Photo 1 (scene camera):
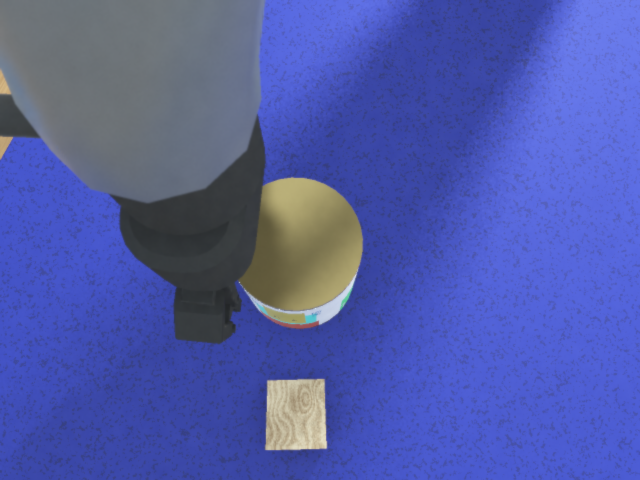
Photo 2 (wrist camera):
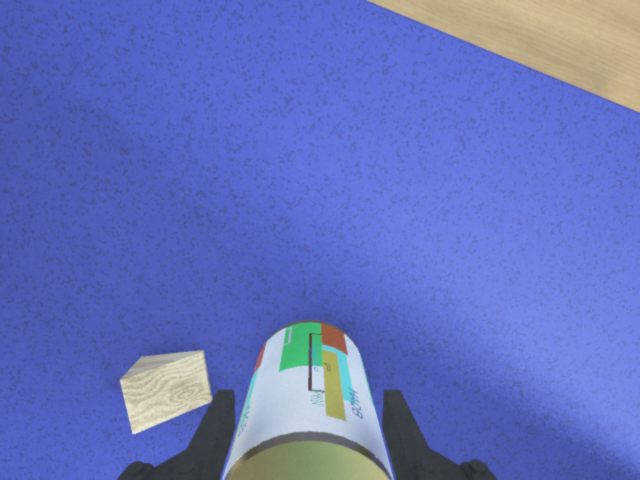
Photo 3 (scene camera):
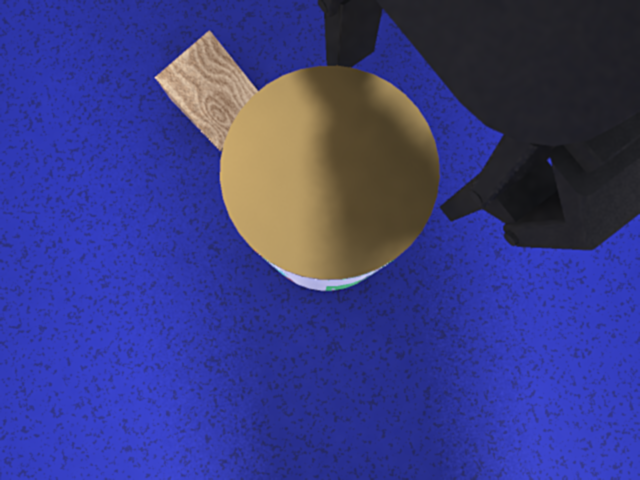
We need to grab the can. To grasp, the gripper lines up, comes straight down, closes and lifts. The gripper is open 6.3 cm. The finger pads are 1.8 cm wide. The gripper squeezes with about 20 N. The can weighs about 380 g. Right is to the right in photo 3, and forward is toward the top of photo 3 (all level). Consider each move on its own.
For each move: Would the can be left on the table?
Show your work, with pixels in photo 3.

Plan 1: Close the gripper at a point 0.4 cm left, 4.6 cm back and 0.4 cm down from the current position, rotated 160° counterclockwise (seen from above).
Open fingertips: (372, 169) and (423, 330)
Their height above the table: 8.8 cm
Way in: a finger hits the can at (403, 144).
Answer: Yes

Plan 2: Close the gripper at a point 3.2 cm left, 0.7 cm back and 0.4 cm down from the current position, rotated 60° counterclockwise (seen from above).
Open fingertips: (239, 157) and (402, 139)
Their height above the table: 8.7 cm
Way in: a finger hits the can at (427, 123).
Answer: Yes
